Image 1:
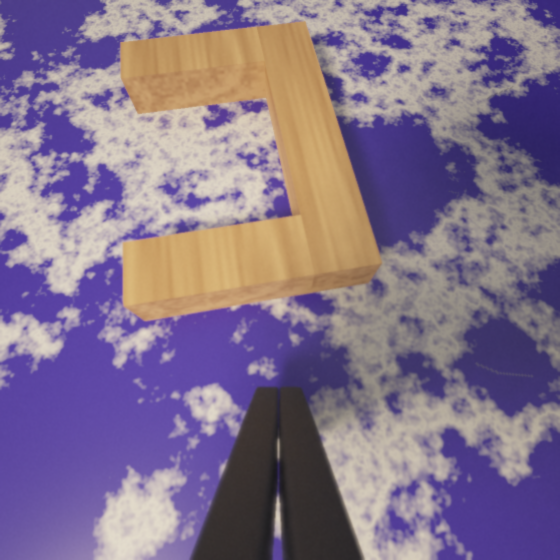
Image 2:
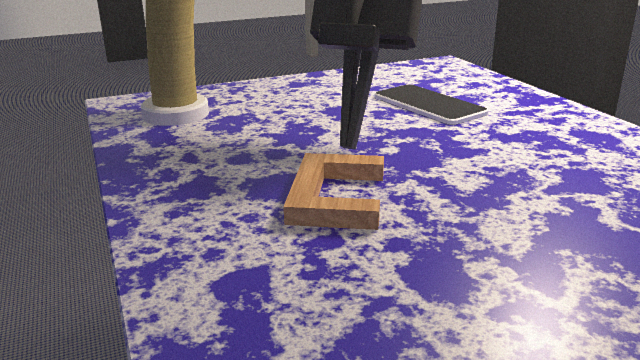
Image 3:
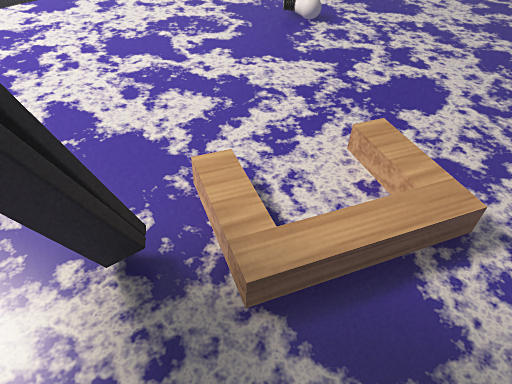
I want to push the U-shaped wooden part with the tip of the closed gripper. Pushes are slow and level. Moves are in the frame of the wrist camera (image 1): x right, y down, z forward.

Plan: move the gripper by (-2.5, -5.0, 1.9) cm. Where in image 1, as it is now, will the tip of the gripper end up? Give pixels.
(210, 261)

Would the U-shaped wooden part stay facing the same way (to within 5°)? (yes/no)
no
